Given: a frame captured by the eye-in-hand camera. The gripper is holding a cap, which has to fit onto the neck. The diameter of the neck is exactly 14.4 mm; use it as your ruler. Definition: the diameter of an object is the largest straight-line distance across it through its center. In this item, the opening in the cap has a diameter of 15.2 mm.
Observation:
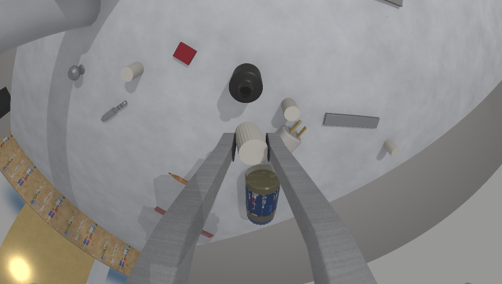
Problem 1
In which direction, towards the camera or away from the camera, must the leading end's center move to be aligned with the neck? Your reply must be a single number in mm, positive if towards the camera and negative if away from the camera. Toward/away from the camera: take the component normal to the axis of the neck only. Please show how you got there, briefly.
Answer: Leading end at (247, 133), neck at (245, 92)
Gap along the axis ≈ 44.2 mm
Pushed straight on, it lands at (248, 108)
Its miss has a component of 15.9 px away from the camera
Scale that way ≈ 0.98 px/mm
Offset = 15.9 / 0.98 = 16.2 mm
=> 16.2

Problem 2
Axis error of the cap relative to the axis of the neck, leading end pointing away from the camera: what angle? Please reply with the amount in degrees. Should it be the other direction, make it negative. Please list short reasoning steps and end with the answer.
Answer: Leading end at (247, 133)
20 mm back along its center line: (251, 146)
If it were straight, that would be at (246, 149)
The difference has a component of 2.1 px towards the camera
At about 1.22 px/mm, that's 2.1 / 1.22 = 1.7 mm
Its rear end leans asin(1.7 / 20) = 5° that way, so its leading end points away from the camera
=> 5

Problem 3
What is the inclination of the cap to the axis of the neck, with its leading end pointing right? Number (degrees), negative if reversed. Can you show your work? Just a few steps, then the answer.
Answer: Leading end at (247, 133)
20 mm back along its center line: (251, 146)
If it were straight, that would be at (246, 149)
The difference has a component of 5.0 px right
At about 1.51 px/mm, that's 5.0 / 1.51 = 3.3 mm
Its rear end leans asin(3.3 / 20) = 9° that way, so its leading end points left
=> -9

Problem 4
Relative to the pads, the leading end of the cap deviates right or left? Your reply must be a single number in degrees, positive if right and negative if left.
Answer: -10

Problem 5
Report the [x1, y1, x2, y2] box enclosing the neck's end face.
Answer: [237, 85, 253, 99]

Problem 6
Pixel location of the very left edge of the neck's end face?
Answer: (237, 92)

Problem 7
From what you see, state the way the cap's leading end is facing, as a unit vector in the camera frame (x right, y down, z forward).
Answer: [-0.17, -0.50, 0.85]

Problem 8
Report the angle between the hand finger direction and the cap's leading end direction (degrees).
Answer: 10 deg
